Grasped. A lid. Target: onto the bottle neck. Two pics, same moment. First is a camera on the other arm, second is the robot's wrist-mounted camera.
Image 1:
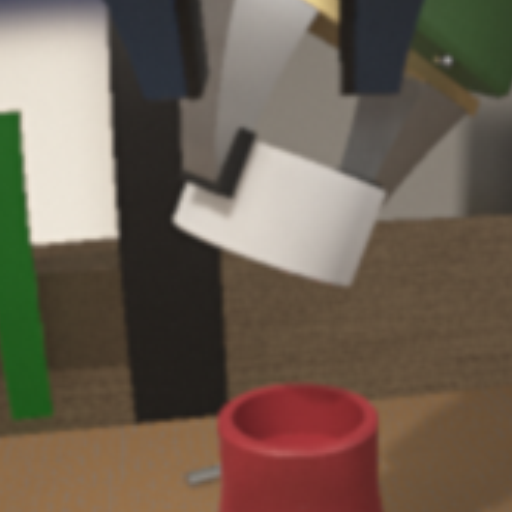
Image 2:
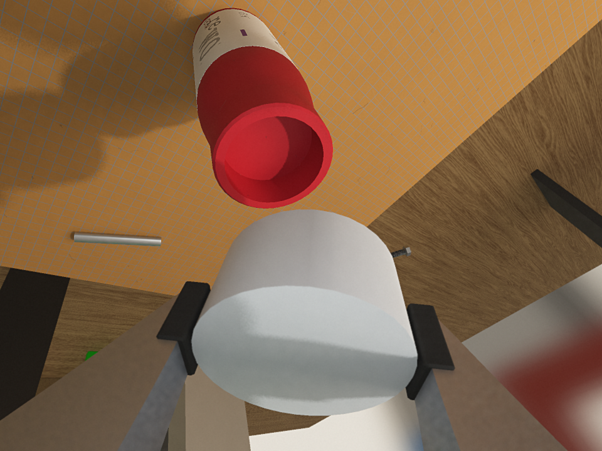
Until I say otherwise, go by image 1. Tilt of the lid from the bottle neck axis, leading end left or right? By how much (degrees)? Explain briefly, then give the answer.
Leading end at (262, 251)
20 mm back along its center line: (288, 183)
If it were straight, that would be at (261, 179)
The difference has a component of 27.1 px right
At about 3.71 px/mm, that's 27.1 / 3.71 = 7.3 mm
Its rear end leans asin(7.3 / 20) = 21° that way, so its leading end points left
So: left, 21°
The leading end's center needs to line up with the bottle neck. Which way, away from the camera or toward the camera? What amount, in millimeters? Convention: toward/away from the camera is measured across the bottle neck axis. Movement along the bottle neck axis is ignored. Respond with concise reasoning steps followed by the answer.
Image 1: leading end at (262, 251), bottle neck at (298, 414)
Image 2: leading end at (308, 280), bottle neck at (275, 164)
Let g be the gap along the axis, d the offset away from image 1's camera, and s the offset to the right in image 1
s ≈ -8.7 mm
In image 1 it looks 44.6 mm out along the axis: 0.9 g + 0.44 d + 0.01 s = 44.6
In image 2 it looks -3.0 mm across the axis (right is positive): -0.9 d - 0.43 s = -3.0
Solving: g = 46.0 mm, d = 7.5 mm
So: toward, 7.5 mm
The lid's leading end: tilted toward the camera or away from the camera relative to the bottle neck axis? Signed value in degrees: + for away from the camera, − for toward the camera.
-9
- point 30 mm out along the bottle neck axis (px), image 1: (295, 314)
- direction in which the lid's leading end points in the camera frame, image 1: [-0.36, 0.92, 0.18]
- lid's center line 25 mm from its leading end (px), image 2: (302, 355)
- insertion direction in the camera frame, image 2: [-0.26, -0.70, 0.67]
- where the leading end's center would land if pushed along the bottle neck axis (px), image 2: (276, 187)
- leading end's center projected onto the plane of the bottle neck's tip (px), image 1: (267, 404)
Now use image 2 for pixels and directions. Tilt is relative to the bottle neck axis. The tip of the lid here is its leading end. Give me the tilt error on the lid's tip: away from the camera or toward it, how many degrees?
Away from the camera, 16°
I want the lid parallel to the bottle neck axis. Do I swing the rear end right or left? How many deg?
right, 17°
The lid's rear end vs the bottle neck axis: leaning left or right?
left
